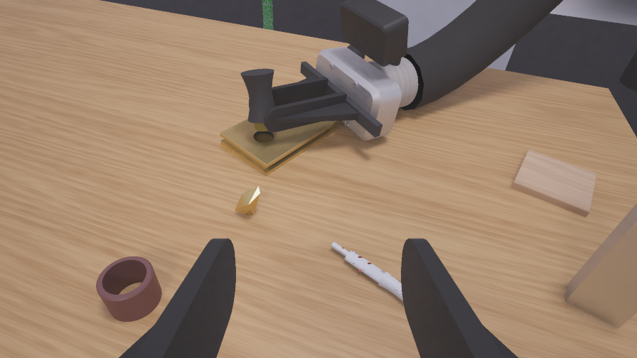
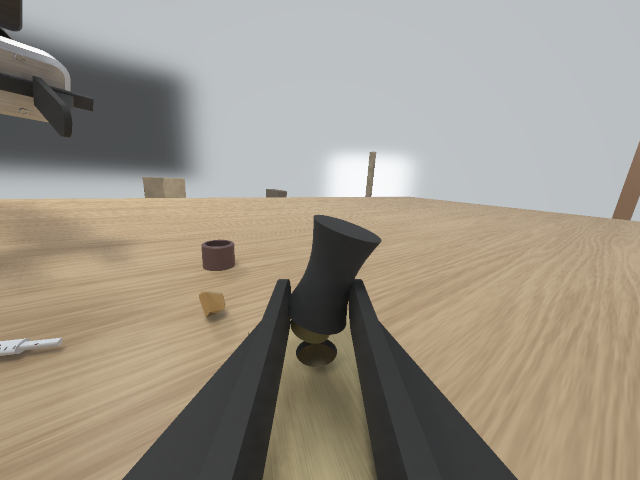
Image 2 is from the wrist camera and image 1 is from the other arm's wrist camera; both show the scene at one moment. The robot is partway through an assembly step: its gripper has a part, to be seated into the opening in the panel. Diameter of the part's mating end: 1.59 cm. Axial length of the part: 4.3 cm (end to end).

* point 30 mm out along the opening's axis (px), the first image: (264, 104)
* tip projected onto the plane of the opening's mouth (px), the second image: (310, 350)
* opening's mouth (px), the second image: (316, 351)
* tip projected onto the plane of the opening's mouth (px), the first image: (265, 138)
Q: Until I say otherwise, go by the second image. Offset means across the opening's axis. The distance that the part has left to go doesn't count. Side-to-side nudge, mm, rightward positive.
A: 2 mm
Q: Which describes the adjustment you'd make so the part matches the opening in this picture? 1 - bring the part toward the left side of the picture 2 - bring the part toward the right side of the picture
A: 2
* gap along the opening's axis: 10 mm
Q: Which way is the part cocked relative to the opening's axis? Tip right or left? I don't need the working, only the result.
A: left
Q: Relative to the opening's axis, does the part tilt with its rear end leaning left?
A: no
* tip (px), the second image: (309, 329)
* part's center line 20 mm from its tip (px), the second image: (326, 284)
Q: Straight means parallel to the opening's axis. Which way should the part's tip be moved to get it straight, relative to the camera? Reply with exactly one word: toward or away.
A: toward
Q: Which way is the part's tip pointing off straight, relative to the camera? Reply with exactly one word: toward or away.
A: away
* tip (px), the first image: (265, 128)
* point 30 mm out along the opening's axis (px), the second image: (314, 282)
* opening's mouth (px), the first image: (263, 136)
